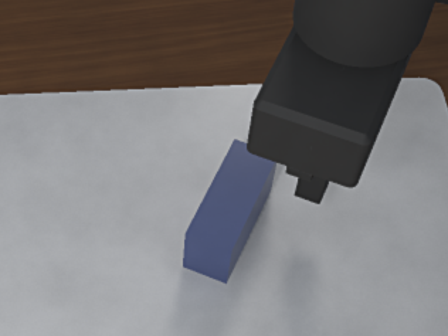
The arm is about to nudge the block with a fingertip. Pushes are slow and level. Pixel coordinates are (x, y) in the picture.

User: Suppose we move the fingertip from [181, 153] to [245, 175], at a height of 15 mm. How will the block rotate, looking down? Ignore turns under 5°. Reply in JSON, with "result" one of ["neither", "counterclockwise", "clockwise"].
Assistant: {"result": "clockwise"}
